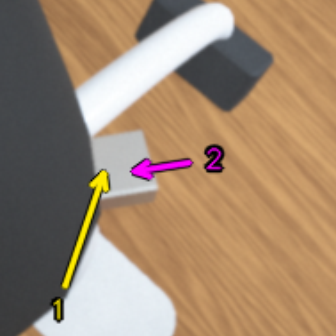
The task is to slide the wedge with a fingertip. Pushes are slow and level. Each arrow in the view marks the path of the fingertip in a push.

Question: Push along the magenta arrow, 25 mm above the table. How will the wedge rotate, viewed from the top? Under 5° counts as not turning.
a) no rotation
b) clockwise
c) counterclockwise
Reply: a
